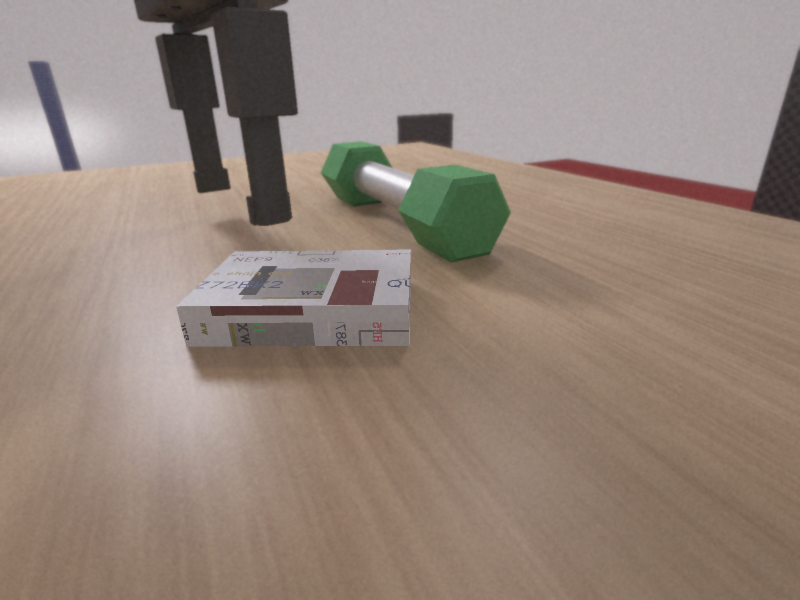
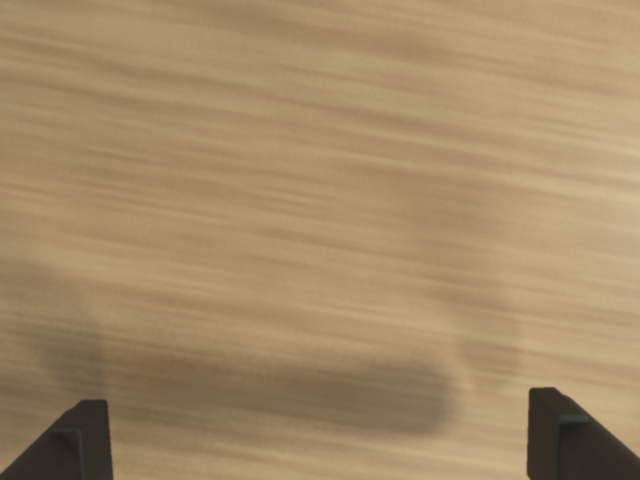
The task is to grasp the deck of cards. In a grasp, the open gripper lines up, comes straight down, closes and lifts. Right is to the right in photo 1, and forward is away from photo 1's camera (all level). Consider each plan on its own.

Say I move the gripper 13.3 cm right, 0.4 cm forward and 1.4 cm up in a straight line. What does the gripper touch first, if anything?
The dumbbell

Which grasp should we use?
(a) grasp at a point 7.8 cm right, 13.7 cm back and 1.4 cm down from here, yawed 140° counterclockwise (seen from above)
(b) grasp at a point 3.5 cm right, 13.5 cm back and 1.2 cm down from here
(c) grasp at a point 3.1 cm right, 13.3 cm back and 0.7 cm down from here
(a)

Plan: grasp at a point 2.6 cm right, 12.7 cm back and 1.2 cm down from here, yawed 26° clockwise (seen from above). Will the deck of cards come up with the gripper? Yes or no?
Yes

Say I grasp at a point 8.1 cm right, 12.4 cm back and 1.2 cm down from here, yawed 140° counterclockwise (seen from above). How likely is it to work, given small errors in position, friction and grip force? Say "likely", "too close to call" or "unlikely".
likely

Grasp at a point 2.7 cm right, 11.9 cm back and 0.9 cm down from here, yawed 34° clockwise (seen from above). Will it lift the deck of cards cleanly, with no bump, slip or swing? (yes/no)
yes

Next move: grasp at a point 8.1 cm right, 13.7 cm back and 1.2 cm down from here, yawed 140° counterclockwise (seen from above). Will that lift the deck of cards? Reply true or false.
true

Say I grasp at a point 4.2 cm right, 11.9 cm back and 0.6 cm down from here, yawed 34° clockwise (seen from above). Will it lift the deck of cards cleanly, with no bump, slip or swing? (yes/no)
yes
